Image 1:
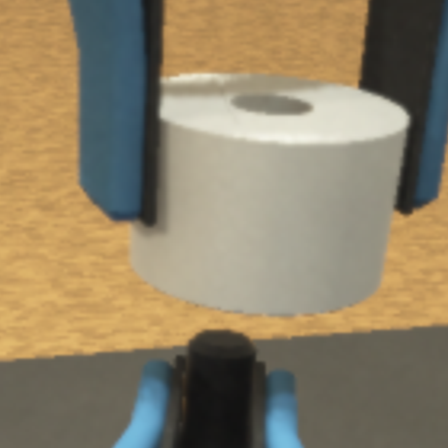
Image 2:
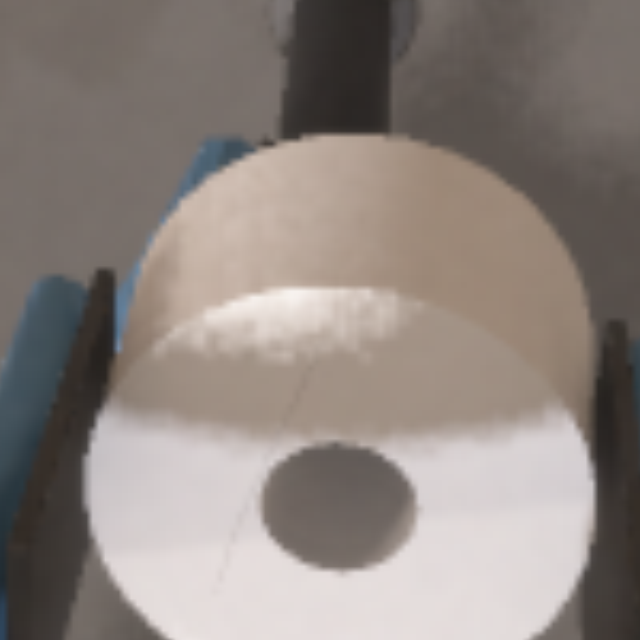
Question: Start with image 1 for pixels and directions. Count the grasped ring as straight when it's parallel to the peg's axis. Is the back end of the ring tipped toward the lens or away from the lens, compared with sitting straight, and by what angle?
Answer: Toward the lens, 6°
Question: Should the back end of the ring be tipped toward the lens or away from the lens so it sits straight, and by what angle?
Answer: Away from the lens, 6°
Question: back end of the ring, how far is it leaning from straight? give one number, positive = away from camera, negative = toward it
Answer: -6°
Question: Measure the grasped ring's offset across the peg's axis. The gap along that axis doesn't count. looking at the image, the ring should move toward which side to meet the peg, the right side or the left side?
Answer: the left side
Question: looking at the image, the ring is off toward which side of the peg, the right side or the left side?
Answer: the right side
